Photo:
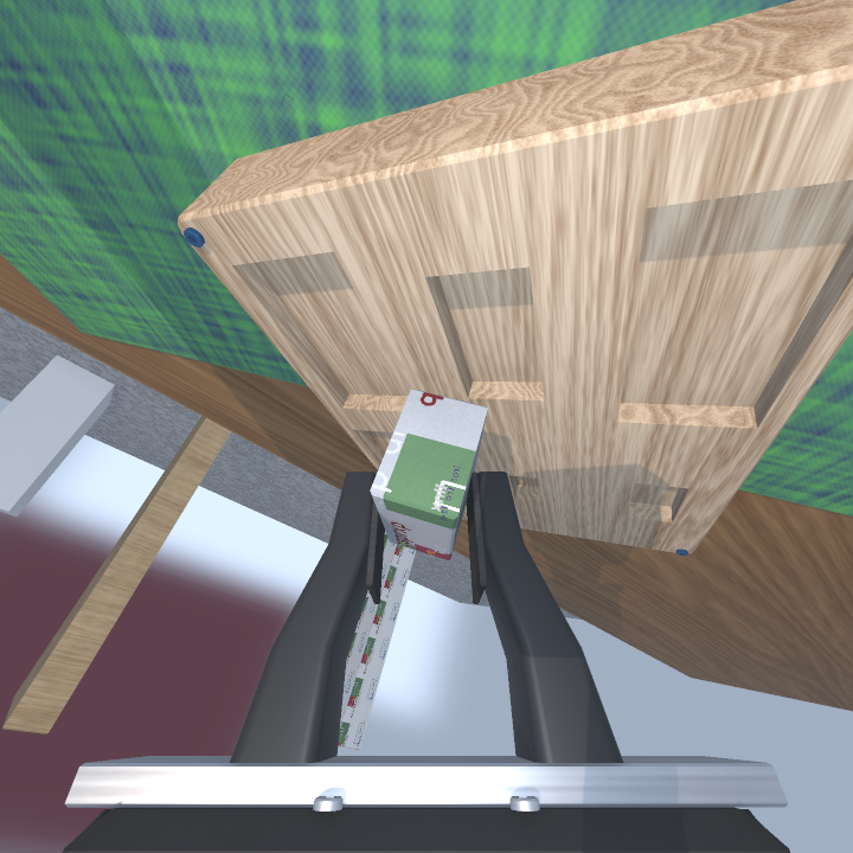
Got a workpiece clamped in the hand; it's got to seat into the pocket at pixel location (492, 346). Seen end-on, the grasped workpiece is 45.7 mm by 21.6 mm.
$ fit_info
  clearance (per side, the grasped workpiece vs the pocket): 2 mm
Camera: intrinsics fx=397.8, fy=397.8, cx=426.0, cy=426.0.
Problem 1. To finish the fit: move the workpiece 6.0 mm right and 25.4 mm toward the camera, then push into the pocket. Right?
No. Twist the workpiece 17 degrees counterclockwise, as seen from its tail end. Then make that move, and push it straight in.

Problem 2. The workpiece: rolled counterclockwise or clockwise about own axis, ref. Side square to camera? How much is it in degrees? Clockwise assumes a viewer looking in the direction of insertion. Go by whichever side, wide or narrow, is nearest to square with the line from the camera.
counterclockwise, 7 degrees
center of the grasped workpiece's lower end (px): (447, 436)
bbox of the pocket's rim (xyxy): [425, 267, 544, 400]
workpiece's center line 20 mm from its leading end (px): (429, 493)
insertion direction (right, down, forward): [0.27, -0.83, 0.49]
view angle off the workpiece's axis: 62 degrees
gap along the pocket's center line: 18.3 mm
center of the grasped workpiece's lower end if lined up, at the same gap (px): (479, 397)
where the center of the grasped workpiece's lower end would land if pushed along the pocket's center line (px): (460, 392)
